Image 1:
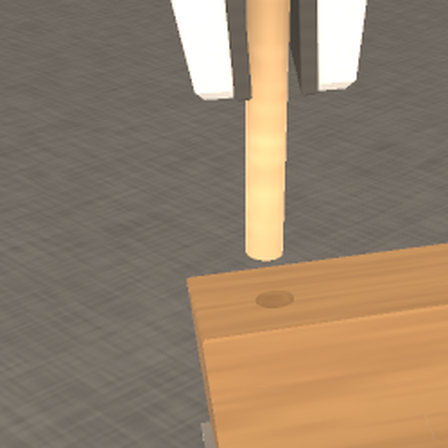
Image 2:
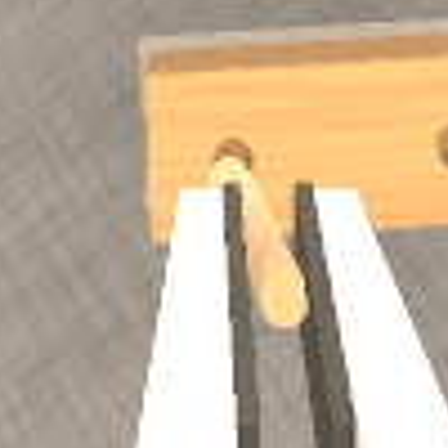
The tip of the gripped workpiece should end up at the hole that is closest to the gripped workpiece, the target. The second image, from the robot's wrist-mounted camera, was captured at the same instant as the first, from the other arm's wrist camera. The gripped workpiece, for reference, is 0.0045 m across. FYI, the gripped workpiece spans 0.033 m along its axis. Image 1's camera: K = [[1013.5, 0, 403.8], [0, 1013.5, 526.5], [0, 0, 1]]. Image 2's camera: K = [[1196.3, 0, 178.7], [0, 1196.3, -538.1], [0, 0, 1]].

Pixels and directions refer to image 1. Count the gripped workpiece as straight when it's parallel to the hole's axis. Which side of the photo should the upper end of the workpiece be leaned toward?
The left.
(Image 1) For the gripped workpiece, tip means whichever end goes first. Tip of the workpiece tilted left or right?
Left
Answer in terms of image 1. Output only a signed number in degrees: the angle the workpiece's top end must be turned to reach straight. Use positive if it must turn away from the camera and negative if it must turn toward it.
4.6
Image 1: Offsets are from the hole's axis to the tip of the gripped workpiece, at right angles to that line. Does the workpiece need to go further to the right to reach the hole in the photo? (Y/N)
Y
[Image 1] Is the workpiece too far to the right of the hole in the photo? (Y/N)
N
